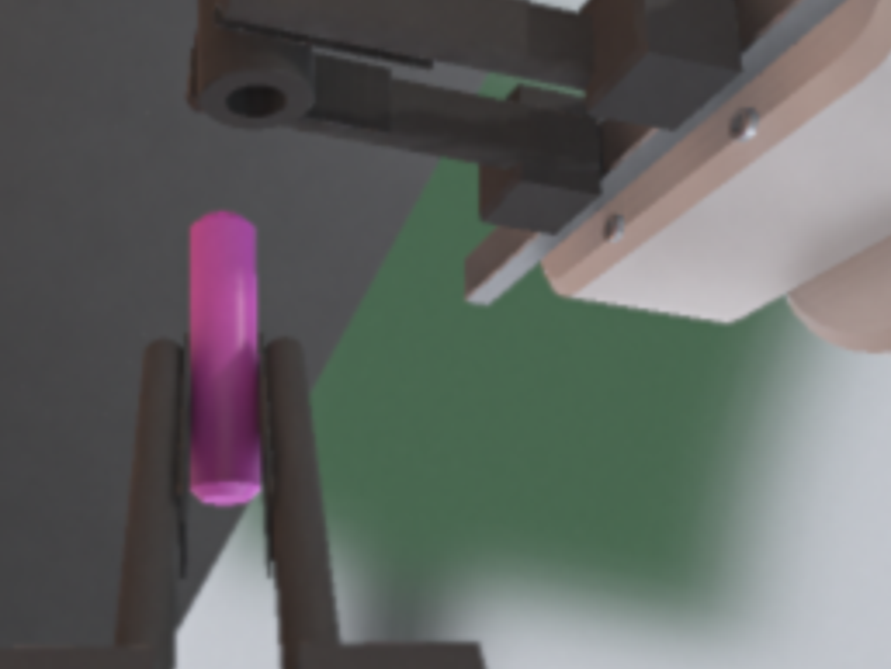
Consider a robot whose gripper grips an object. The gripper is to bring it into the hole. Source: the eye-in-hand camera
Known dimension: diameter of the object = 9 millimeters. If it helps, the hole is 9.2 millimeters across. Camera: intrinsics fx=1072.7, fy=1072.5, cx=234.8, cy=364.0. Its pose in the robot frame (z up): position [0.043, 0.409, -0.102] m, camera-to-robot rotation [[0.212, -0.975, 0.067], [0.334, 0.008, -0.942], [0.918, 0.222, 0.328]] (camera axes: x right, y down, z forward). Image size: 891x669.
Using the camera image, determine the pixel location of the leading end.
[222, 221]
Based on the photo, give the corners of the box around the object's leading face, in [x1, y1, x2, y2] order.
[200, 212, 244, 230]
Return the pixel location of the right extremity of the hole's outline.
[287, 101]
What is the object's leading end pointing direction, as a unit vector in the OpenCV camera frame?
[-0.01, -0.96, 0.29]
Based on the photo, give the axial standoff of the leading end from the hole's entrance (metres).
0.0201
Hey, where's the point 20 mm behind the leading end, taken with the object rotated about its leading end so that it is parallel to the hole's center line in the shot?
[224, 358]
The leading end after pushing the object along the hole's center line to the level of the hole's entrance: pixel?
[220, 94]
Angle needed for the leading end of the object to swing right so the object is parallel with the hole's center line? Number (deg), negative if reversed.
0.0
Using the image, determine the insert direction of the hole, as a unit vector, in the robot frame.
[0.95, -0.29, -0.13]
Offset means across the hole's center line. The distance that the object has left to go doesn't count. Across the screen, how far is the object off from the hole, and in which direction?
5.2 mm to the left
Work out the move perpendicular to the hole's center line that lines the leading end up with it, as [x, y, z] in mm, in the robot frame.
[0.7, -0.3, 5.6]
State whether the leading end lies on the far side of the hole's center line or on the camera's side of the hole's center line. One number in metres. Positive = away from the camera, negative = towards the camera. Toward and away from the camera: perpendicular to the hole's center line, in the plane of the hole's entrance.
-0.0023
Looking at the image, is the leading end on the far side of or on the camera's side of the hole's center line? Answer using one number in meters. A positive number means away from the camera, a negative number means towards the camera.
-0.0023
